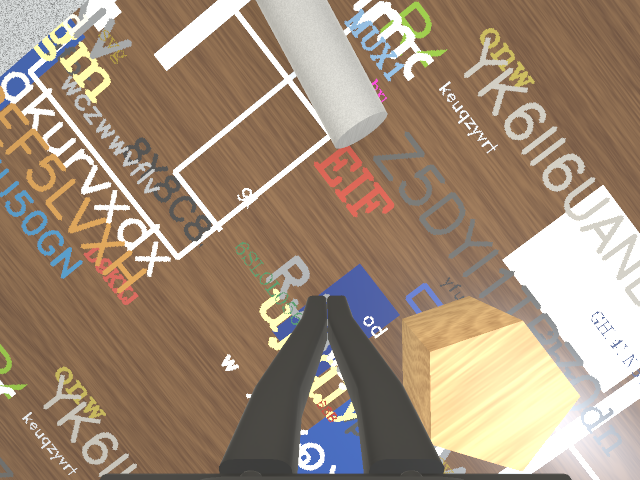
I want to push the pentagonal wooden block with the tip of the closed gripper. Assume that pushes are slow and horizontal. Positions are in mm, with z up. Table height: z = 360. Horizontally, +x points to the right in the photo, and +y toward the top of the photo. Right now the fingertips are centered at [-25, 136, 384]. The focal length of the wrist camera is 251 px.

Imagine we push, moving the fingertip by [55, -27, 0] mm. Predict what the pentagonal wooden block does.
It slides along with almost no turn.

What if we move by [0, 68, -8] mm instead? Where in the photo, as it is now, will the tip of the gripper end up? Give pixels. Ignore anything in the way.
[327, 179]

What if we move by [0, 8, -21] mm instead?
[326, 284]

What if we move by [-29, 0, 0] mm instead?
[271, 308]

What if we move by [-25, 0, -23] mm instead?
[285, 296]
